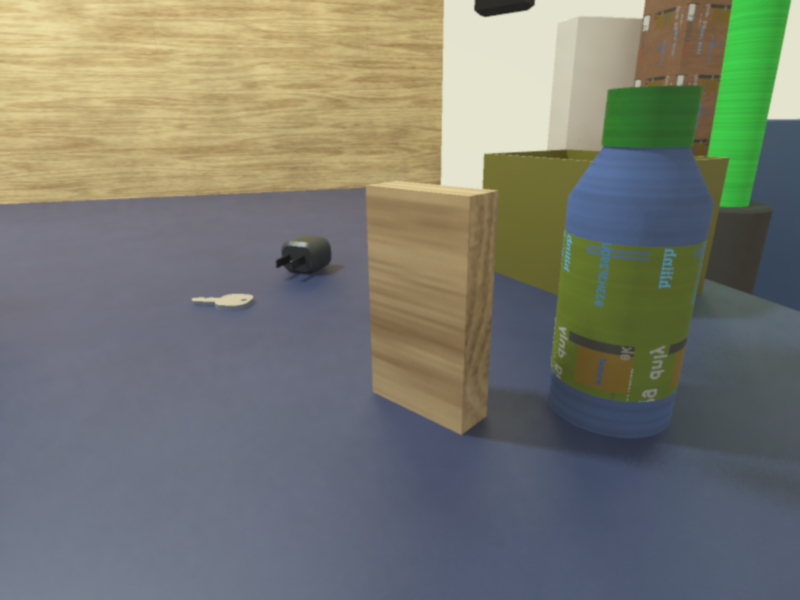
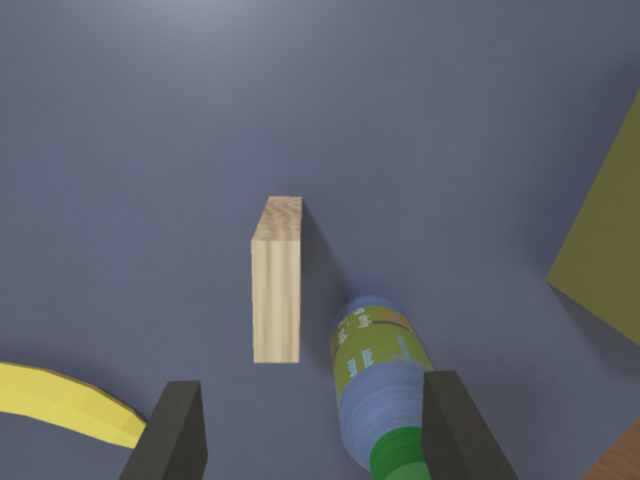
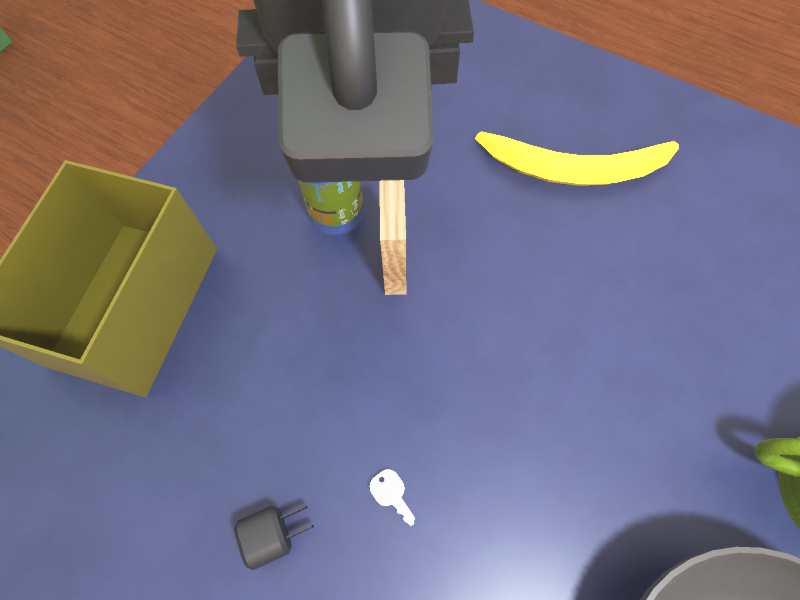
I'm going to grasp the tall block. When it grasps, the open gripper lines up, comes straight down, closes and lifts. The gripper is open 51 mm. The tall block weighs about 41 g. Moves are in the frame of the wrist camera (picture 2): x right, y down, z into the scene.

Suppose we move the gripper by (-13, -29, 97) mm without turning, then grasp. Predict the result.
It's held firmly, and lifts cleanly.

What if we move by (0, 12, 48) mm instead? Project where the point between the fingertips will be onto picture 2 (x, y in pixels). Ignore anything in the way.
(315, 392)

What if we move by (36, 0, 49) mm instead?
(421, 358)
